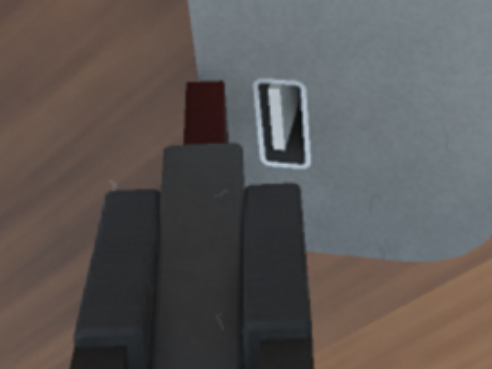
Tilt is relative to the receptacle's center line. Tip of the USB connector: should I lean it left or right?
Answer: Right.
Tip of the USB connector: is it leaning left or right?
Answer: Left.
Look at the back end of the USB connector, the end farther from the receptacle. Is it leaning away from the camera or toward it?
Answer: Toward it
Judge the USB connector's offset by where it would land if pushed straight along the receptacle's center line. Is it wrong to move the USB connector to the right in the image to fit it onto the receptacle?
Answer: No
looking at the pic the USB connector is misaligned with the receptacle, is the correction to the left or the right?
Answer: to the right
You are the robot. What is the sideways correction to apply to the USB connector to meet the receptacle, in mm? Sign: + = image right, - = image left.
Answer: +8.6 mm
